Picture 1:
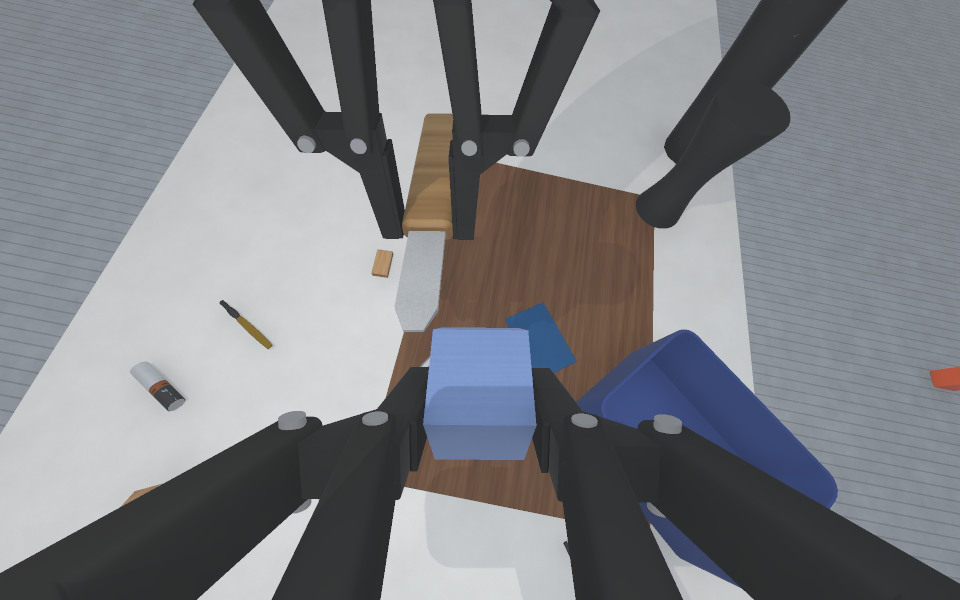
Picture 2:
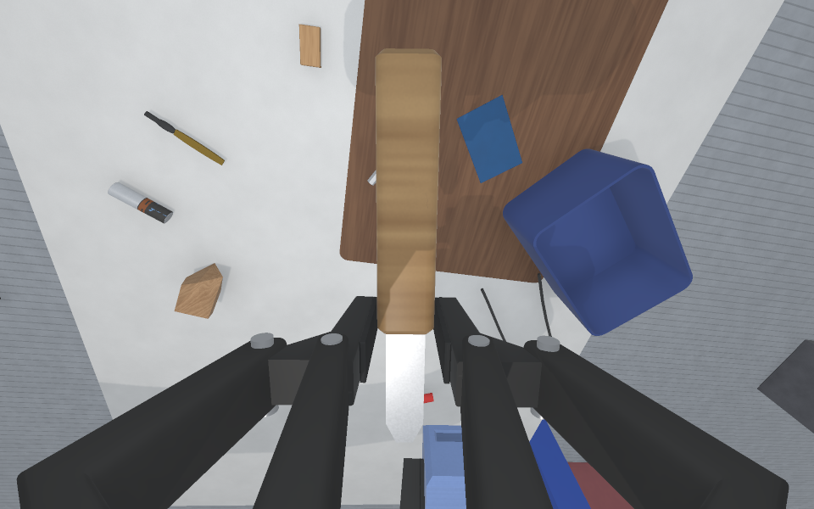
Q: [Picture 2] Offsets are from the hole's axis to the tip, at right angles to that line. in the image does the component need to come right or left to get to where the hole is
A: right
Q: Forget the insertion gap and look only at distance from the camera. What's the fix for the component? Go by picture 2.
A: Move it away from the camera.
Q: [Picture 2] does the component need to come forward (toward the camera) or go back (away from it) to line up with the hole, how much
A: back, 10.2 mm
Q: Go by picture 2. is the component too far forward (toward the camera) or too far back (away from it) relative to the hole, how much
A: too far forward, 10.2 mm
